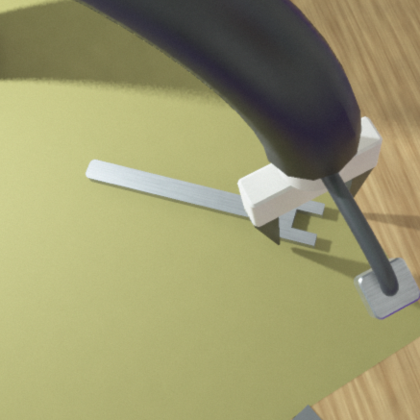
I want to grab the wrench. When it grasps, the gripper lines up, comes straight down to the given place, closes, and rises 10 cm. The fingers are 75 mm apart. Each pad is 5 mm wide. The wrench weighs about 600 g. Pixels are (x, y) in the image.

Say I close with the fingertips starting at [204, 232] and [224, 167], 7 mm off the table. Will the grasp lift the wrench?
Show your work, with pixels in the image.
Way in: clear.
The fingers overlap it by 5 mm from their tips.
Width at the pads: 21 mm
Once gripped, the pads press on it head-on.
Weight: about 600 g
Center of mass: [213, 200], 1 mm horizontally from the middle of where it's gripped
The pads can hold that.
Answer: Yes
